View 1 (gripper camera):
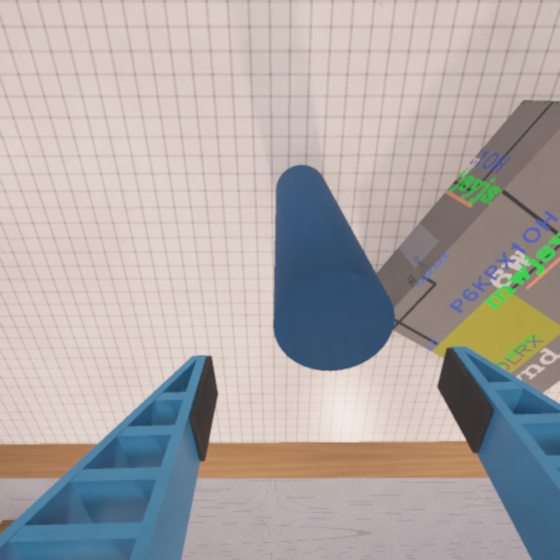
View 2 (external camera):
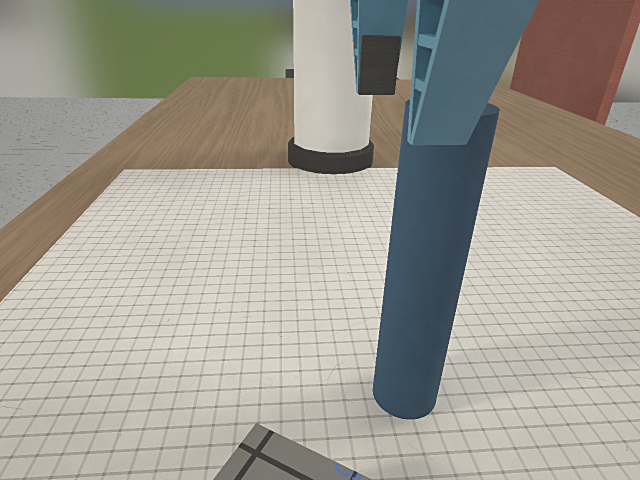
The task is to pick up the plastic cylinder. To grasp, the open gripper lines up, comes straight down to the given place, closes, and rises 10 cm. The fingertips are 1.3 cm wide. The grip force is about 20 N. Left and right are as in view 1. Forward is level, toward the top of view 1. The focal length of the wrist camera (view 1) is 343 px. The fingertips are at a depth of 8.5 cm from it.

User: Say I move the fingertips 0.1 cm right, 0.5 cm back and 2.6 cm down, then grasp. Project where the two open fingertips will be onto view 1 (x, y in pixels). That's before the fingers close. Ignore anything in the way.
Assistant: (234, 328) and (408, 322)

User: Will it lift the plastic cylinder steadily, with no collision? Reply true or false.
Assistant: false
